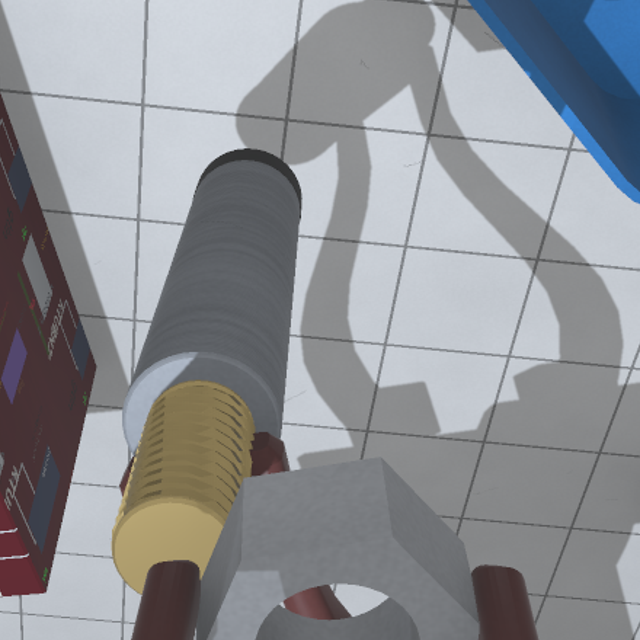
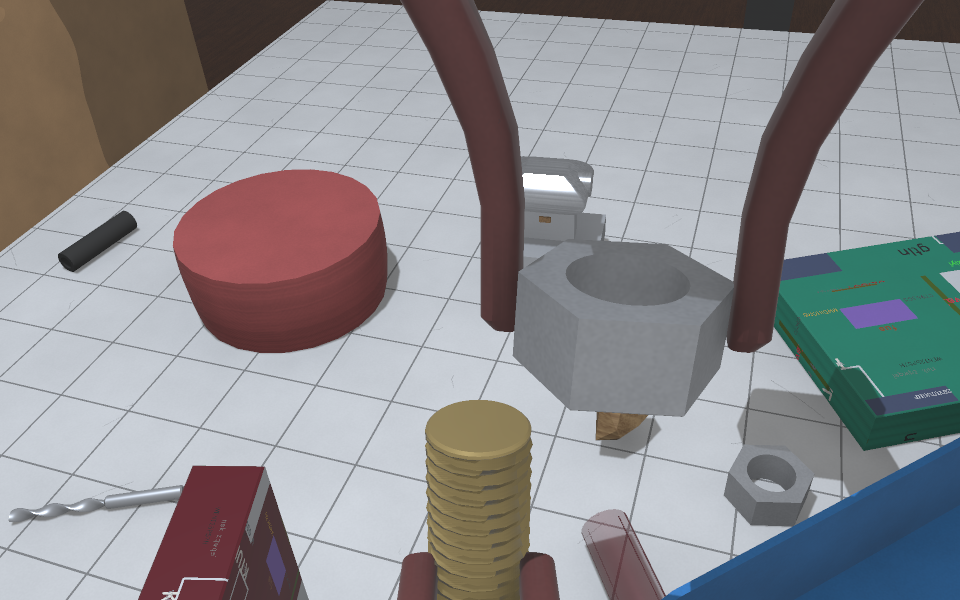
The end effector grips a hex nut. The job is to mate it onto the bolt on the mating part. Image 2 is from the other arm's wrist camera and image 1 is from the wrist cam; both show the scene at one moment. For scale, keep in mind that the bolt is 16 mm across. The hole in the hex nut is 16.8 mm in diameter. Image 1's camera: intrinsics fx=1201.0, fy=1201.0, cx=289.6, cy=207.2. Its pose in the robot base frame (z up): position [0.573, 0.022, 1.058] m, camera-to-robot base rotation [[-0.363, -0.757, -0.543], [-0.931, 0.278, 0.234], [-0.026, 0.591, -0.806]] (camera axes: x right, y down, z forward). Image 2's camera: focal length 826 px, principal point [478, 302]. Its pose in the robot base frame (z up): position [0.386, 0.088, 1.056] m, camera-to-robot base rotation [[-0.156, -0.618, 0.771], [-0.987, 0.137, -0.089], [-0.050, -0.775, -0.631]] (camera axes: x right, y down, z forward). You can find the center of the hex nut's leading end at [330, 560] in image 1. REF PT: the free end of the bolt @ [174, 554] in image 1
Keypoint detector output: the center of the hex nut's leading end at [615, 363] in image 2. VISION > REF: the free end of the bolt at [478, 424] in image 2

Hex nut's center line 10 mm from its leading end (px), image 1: [335, 624]
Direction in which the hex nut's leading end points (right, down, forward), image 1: [-0.02, -0.39, 0.92]
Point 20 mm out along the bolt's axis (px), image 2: [478, 297]
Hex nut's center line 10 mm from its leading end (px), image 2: [624, 301]
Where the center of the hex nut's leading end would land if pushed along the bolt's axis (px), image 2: [611, 417]
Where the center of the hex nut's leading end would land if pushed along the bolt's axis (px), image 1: [331, 514]
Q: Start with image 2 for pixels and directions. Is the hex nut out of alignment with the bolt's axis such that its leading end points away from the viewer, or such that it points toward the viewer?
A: Away
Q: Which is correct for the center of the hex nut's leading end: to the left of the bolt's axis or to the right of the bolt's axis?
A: Right
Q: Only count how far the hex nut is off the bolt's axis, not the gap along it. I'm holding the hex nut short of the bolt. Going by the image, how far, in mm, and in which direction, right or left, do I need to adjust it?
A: 19.4 mm, left
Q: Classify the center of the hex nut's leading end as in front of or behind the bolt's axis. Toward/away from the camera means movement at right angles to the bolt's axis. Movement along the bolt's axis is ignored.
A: Behind
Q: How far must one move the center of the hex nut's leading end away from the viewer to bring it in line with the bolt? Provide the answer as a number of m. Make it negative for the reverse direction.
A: -0.0038
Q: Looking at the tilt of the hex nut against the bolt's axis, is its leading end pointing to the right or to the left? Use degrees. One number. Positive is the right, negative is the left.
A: -3
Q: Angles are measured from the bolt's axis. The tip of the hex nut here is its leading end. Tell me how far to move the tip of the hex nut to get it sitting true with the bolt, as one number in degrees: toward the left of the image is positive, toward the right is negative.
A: -3°
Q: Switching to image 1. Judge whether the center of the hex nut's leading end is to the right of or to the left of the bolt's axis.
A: Right
